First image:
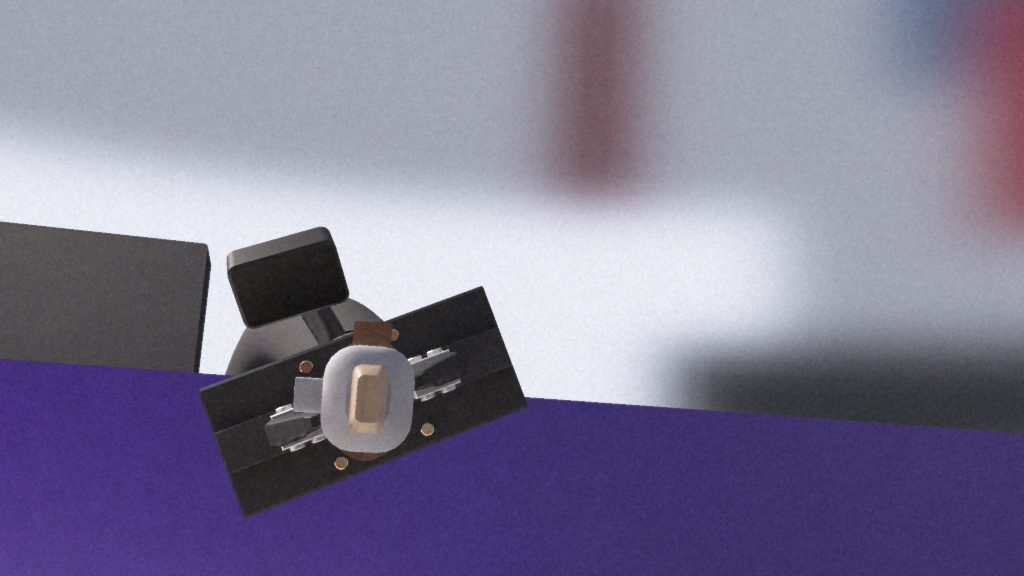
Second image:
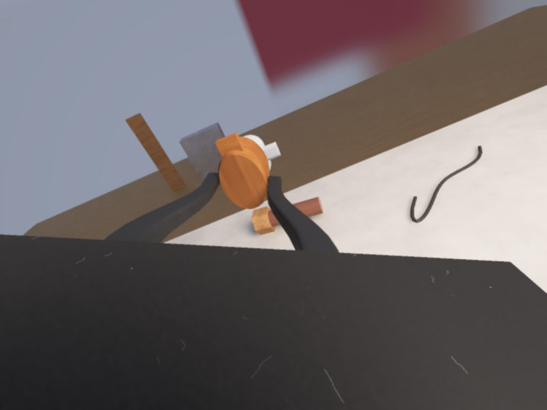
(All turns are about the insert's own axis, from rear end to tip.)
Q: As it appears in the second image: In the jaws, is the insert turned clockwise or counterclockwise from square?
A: Counterclockwise
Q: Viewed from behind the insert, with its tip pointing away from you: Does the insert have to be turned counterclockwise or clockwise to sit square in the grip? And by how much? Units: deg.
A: 25° clockwise
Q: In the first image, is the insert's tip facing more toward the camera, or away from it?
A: Toward
